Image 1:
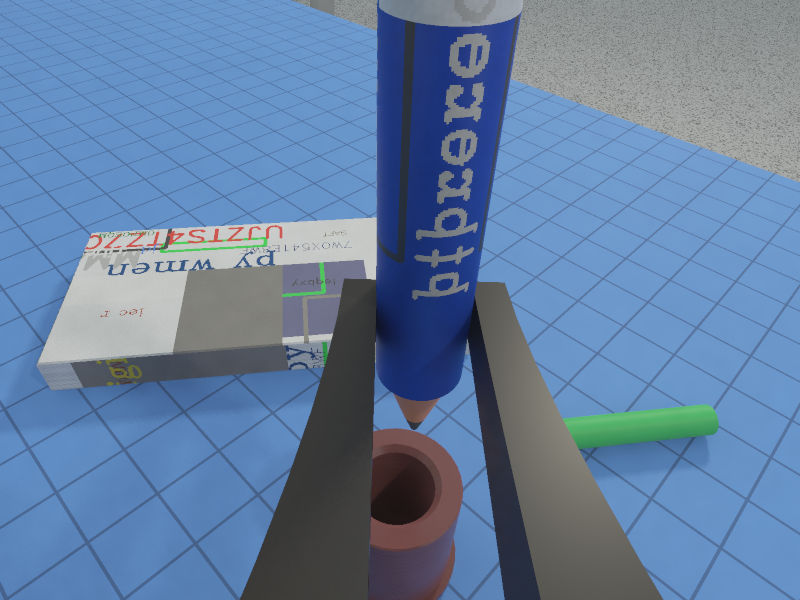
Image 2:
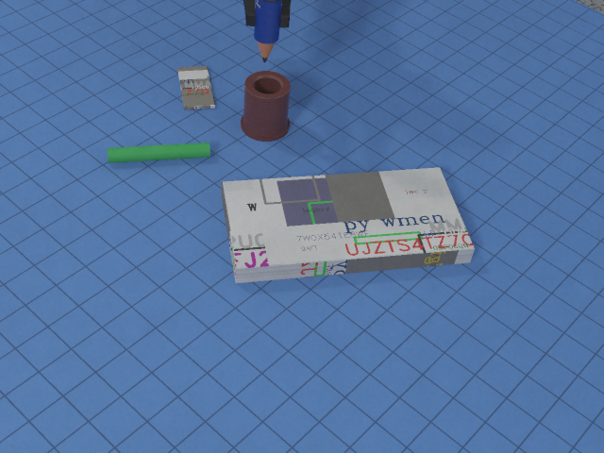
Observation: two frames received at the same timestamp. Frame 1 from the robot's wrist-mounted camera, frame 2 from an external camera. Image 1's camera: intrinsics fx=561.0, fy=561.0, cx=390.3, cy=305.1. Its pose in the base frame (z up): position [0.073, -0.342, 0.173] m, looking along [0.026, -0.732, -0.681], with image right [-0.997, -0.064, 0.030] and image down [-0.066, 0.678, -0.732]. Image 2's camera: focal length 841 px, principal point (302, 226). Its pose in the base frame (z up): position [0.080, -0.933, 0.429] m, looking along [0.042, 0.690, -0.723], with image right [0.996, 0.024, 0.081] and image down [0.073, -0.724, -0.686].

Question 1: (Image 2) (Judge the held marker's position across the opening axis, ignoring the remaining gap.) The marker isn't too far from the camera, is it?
No, it isn't.

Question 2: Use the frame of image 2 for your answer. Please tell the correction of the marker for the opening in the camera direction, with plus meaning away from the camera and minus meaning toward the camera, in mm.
+2.5 mm

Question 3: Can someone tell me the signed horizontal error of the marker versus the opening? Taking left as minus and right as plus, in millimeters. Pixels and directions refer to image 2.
-3.3 mm

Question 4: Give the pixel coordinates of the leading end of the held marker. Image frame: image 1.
(414, 426)

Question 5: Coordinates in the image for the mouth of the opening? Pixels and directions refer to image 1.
(396, 483)

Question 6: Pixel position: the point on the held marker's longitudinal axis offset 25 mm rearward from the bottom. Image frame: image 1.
(419, 355)

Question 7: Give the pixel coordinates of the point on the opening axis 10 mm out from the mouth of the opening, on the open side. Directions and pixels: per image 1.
(397, 462)

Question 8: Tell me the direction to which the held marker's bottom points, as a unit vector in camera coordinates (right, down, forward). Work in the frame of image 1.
[-0.02, 0.73, 0.68]

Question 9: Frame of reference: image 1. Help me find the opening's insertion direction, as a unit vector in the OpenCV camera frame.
[-0.03, 0.73, 0.68]

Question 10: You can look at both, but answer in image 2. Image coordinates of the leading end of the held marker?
(264, 61)

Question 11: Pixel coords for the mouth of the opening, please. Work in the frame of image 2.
(267, 84)

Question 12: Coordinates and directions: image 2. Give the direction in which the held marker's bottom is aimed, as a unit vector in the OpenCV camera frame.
[-0.09, 0.69, 0.72]

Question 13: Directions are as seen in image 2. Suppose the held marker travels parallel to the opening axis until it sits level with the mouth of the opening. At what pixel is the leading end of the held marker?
(263, 85)

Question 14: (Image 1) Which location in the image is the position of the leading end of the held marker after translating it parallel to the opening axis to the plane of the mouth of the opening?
(409, 475)

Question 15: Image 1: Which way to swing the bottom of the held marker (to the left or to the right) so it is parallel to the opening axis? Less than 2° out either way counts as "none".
none

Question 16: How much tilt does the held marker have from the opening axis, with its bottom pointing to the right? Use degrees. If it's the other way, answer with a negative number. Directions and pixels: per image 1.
1

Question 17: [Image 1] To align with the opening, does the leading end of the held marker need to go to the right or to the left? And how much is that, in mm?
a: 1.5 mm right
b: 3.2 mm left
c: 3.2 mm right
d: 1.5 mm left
b

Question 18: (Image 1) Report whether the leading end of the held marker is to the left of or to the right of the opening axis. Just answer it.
Right
